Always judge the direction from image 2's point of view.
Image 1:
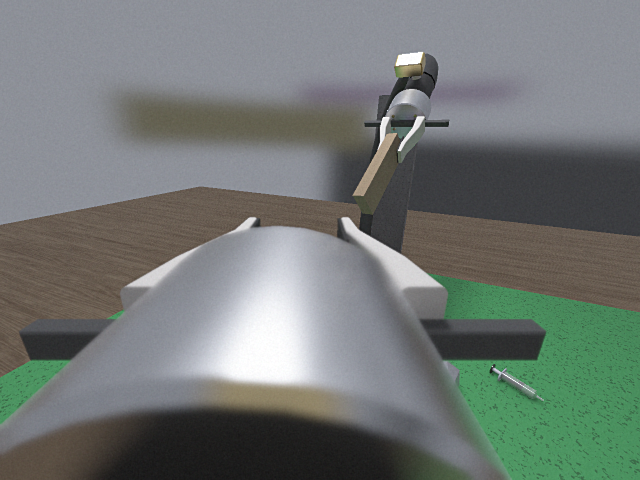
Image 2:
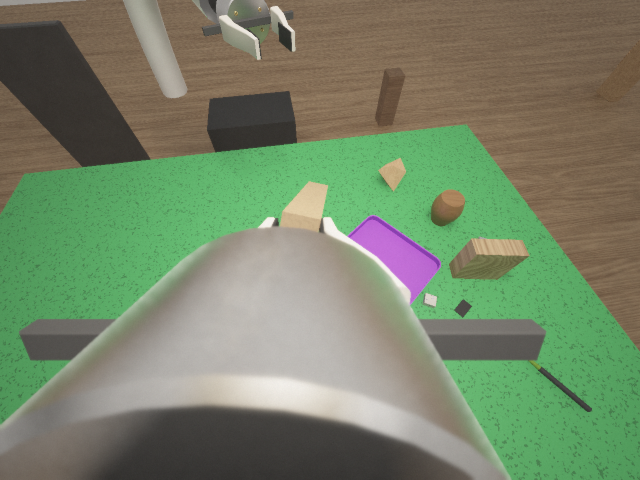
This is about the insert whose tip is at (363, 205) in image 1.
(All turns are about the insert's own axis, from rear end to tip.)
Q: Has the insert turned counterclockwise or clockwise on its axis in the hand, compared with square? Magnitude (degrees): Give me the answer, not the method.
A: 11° clockwise
